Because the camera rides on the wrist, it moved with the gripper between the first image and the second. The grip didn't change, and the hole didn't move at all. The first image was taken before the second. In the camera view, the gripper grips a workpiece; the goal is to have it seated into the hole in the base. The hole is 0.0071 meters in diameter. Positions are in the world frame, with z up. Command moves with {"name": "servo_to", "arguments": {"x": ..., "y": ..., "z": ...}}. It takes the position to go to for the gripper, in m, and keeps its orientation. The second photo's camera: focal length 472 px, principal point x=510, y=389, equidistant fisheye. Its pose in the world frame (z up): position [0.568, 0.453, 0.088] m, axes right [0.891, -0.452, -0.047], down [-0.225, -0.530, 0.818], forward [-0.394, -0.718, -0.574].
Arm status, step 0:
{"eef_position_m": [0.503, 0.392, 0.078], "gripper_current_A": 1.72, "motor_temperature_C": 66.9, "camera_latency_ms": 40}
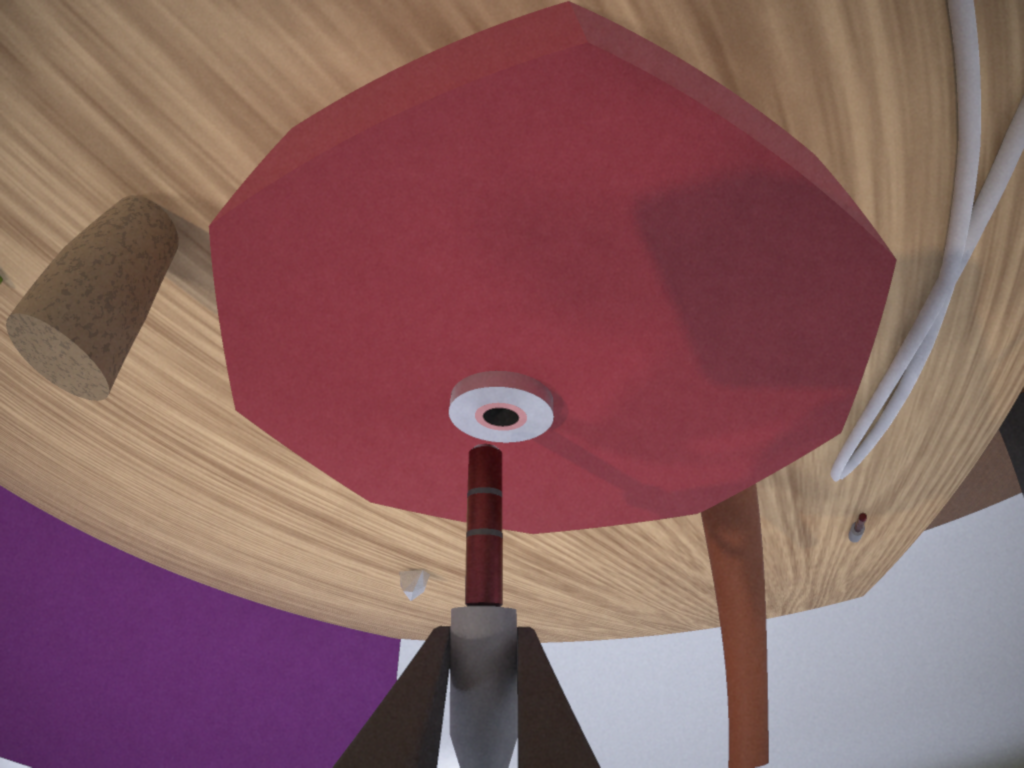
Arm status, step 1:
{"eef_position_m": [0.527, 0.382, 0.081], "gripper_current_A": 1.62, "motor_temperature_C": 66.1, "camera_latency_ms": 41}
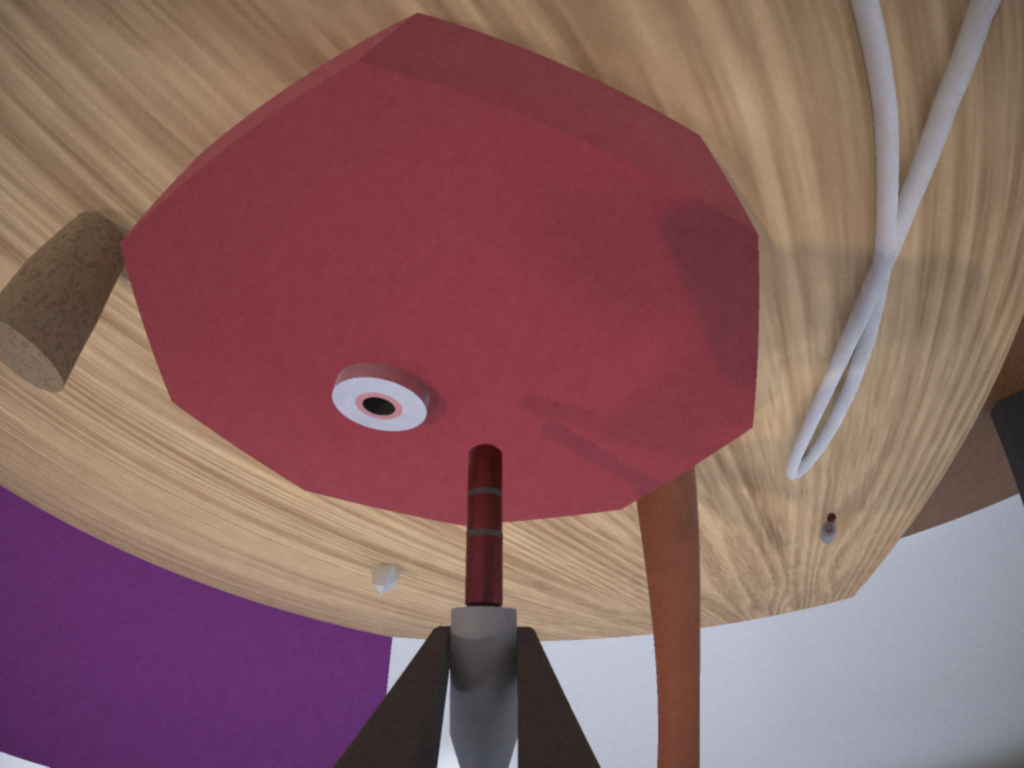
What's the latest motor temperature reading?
66.1 C
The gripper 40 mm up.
{"name": "servo_to", "arguments": {"x": 0.527, "y": 0.382, "z": 0.121}}
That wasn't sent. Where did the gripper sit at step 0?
[0.503, 0.392, 0.078]
